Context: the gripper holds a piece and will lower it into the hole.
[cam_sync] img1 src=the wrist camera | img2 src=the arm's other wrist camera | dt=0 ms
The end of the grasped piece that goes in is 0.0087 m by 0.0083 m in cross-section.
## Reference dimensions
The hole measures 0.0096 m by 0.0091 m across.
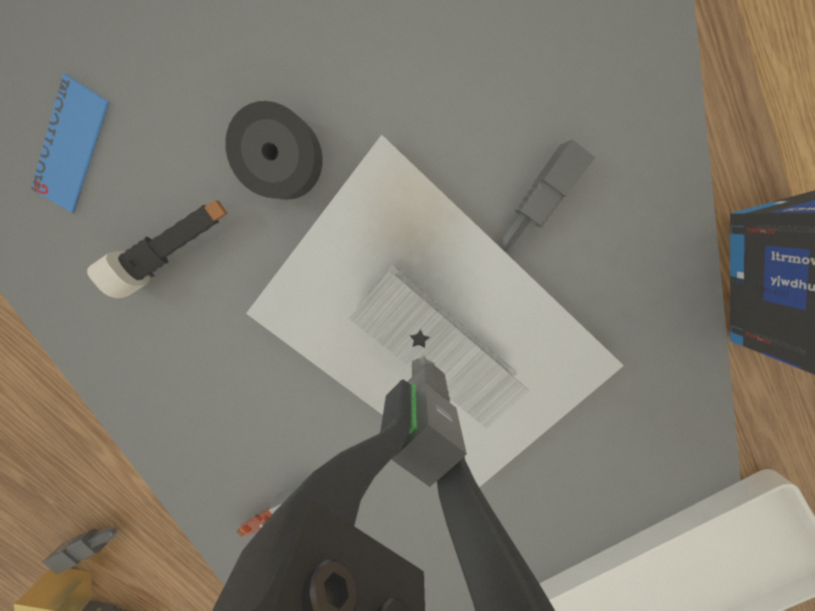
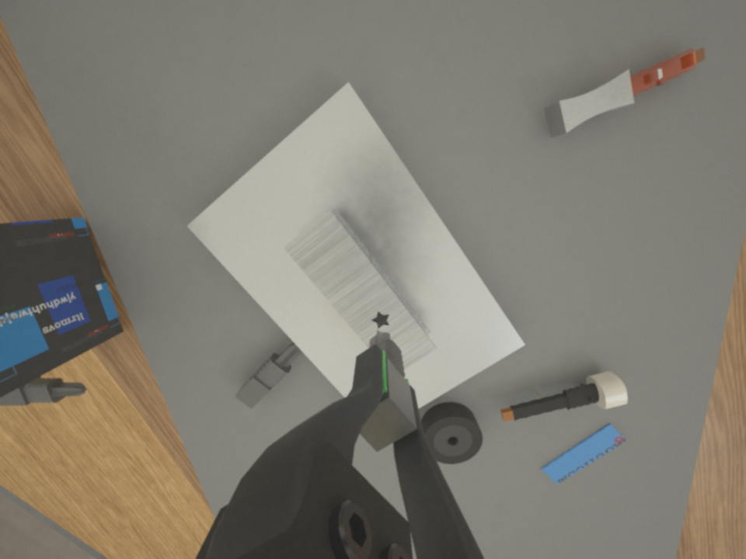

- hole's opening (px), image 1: [419, 339]
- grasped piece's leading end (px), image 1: [422, 360]
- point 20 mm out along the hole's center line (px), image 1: [420, 358]
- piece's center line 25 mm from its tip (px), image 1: [424, 396]
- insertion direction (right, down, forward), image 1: [0.01, -0.29, 0.96]
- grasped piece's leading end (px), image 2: [380, 335]
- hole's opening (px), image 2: [381, 320]
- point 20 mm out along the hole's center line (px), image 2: [381, 339]
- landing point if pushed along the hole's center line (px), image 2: [380, 317]
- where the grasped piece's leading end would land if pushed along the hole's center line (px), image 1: [421, 342]

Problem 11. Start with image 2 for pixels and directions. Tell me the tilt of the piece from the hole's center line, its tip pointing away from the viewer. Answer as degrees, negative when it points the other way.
0

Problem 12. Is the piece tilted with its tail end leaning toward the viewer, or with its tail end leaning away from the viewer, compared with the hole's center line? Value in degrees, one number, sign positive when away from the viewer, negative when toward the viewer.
0

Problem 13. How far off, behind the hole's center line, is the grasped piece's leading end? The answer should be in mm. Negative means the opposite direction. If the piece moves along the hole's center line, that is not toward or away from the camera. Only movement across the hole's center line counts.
-1.4

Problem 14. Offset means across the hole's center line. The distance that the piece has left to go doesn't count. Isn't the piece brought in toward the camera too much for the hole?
Yes
